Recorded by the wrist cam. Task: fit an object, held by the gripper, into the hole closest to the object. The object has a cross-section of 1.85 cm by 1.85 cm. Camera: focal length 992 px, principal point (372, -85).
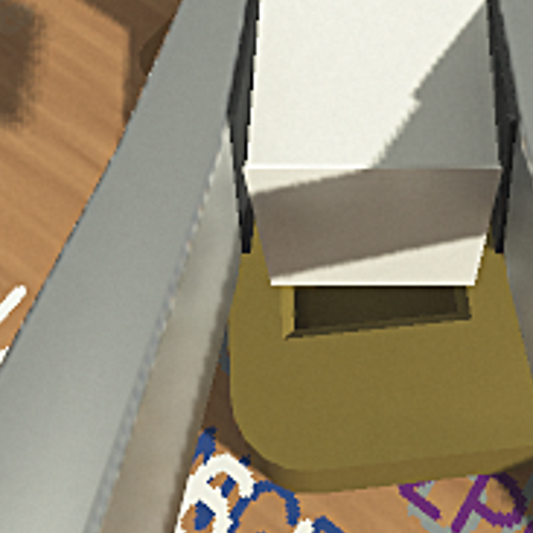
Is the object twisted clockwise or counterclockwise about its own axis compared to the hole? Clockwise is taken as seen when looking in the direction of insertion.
clockwise
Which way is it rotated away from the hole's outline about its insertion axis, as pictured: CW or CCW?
CW
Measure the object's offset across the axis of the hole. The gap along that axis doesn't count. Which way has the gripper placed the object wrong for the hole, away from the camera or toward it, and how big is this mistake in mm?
Toward the camera, 8 mm.
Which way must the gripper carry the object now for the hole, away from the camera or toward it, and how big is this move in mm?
Away from the camera, 8 mm.
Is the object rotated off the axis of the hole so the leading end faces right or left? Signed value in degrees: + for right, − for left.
1
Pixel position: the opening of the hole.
(368, 236)
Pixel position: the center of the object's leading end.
(372, 189)
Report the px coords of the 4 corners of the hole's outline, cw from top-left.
(285, 170), (434, 156), (458, 309), (293, 326)
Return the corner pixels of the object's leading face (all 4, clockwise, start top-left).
(283, 103), (462, 103), (473, 285), (271, 285)
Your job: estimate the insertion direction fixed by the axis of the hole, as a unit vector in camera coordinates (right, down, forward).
[-0.01, 0.64, 0.77]
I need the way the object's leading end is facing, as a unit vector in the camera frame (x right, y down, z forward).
[0.00, 0.62, 0.79]
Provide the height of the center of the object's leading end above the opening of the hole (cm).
3.2
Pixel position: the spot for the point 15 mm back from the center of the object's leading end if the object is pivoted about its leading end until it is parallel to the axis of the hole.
(375, 114)
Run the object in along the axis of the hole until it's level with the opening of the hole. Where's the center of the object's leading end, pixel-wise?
(368, 301)
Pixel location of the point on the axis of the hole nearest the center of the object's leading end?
(371, 114)
